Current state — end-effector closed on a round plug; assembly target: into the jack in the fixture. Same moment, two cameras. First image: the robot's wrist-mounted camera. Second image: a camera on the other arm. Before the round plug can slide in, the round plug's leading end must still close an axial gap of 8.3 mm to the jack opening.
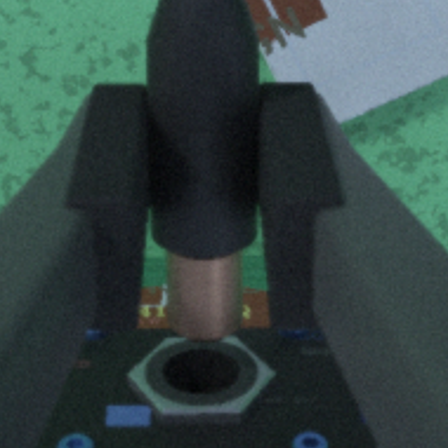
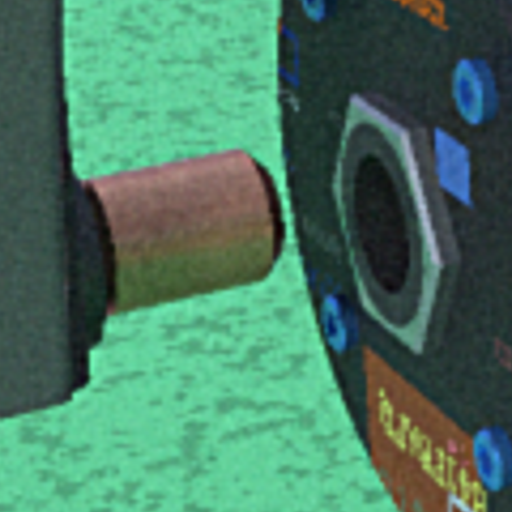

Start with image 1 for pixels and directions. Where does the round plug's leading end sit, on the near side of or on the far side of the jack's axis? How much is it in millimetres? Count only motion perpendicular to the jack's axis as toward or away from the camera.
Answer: 2.7 mm to the near side
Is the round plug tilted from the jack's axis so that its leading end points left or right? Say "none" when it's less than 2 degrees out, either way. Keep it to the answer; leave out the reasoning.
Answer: none
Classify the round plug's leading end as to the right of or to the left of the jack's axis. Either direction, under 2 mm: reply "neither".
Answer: neither
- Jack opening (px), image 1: (201, 371)
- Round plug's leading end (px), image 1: (205, 328)
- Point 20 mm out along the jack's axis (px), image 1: (200, 237)
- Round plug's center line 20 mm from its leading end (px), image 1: (203, 187)
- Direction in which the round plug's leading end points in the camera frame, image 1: [0.01, 0.94, 0.33]
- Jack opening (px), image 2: (381, 224)
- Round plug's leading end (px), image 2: (267, 210)
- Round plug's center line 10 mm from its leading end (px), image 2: (131, 240)
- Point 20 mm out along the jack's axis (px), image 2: (113, 284)
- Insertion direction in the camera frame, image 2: [0.87, -0.13, 0.48]
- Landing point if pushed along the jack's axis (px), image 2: (376, 187)
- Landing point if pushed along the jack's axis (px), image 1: (205, 383)
